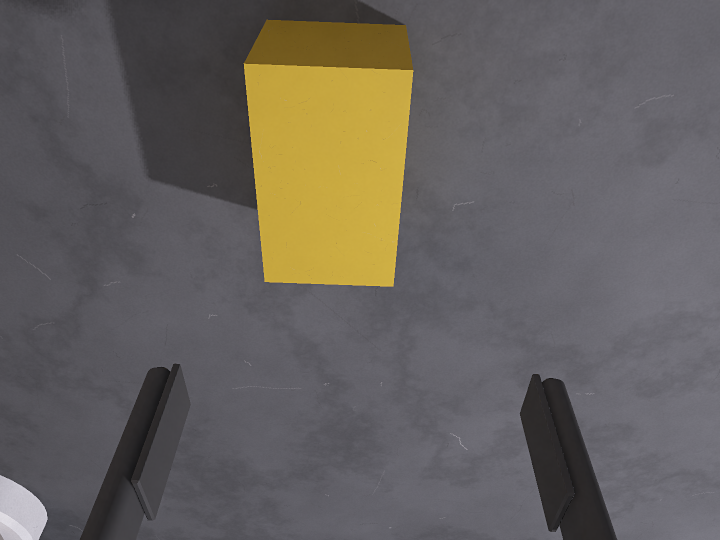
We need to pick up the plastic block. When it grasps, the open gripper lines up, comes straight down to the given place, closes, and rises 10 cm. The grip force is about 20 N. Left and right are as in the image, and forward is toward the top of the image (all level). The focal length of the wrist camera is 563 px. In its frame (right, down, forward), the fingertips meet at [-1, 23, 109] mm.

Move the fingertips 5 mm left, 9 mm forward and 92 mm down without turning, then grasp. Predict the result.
It's held firmly, and lifts cleanly.

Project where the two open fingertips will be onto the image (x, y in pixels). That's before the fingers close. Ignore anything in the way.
[241, 133] and [453, 139]

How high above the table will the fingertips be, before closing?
6 mm

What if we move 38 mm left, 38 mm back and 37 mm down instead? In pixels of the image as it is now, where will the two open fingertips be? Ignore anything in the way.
[115, 366] and [343, 372]

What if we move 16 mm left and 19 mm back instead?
[127, 440] and [432, 449]
